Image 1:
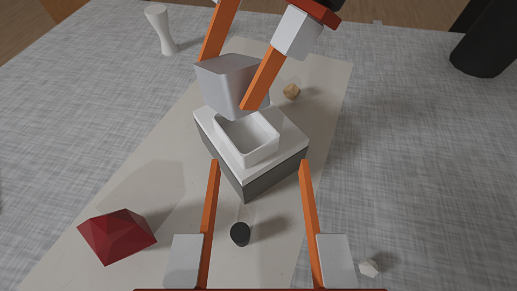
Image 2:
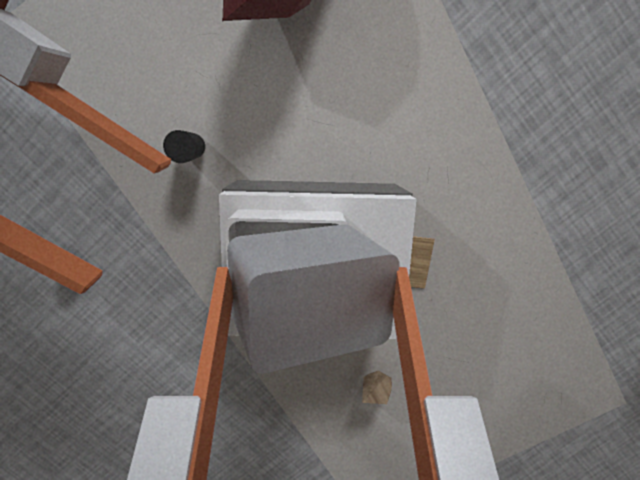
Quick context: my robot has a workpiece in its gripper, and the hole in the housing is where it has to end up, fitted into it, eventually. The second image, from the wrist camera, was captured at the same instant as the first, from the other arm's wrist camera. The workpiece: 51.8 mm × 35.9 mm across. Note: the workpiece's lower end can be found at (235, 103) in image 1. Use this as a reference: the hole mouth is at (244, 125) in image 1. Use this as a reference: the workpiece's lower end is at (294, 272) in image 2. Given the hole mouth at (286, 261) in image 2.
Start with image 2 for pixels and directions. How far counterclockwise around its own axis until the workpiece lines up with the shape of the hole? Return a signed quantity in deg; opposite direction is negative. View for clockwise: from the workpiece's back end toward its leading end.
-1

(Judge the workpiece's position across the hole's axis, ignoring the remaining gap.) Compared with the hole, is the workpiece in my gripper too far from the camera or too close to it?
It's too close to the camera.

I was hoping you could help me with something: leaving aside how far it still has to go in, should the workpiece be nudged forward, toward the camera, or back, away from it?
back

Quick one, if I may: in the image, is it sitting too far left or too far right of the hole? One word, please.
right

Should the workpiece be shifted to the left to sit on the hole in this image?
Yes

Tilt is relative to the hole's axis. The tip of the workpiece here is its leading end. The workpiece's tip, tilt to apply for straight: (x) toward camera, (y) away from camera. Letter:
y

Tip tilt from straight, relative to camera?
3° toward the camera.

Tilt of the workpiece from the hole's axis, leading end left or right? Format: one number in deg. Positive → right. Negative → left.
-23

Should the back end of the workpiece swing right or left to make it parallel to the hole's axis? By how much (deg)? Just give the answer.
23° left

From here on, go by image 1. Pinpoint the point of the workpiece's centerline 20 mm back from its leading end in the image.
(230, 78)

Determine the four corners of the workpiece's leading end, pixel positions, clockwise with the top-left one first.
(202, 102), (238, 89), (272, 104), (231, 122)

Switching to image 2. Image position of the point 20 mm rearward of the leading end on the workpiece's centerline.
(313, 296)

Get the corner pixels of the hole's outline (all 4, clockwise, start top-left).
(228, 220), (345, 223), (341, 299), (230, 296)

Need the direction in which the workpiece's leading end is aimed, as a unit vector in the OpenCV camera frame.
[-0.37, -0.35, 0.86]

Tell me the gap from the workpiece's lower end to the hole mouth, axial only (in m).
0.0260

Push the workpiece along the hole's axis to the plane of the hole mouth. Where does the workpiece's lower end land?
(296, 253)

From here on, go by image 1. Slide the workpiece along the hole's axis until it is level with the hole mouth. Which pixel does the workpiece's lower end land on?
(238, 123)

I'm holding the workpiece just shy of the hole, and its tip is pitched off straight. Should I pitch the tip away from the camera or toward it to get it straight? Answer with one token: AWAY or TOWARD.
AWAY

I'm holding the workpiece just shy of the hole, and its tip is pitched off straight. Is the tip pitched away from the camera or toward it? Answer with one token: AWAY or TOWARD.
TOWARD

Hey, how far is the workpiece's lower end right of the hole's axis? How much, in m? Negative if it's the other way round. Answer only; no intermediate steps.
-0.0056

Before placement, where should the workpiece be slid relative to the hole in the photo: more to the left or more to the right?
It should be slid more to the right.
